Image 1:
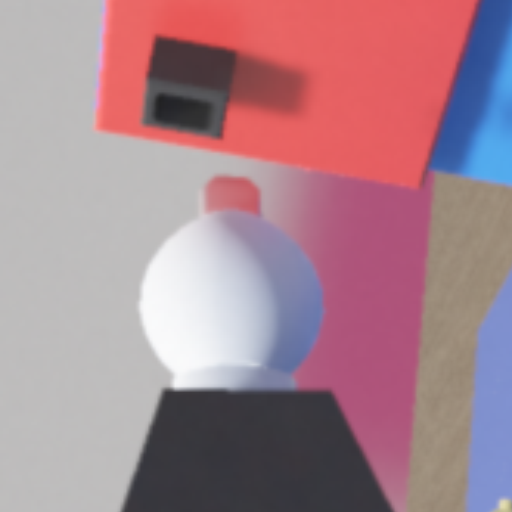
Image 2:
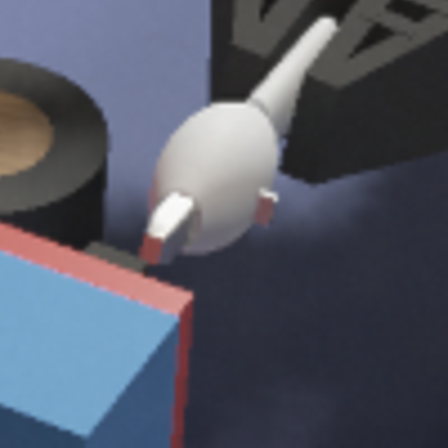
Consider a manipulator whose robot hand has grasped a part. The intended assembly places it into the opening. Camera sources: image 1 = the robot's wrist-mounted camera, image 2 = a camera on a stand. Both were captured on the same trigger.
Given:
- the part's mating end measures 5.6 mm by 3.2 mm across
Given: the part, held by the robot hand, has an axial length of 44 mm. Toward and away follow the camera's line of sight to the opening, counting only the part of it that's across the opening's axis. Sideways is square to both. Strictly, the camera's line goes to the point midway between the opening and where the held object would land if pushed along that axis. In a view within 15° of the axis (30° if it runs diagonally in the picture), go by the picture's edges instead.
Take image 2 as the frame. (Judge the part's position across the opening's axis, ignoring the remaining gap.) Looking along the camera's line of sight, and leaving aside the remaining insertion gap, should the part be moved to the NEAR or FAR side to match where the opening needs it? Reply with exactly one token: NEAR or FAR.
NEAR

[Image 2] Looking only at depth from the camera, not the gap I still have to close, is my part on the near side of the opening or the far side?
It's on the far side.

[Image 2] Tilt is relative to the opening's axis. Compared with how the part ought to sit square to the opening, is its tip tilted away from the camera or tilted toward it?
Toward it

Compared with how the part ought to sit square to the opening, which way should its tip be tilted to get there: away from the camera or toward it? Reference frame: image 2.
Away from the camera

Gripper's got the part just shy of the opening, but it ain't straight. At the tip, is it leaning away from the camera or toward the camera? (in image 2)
Toward
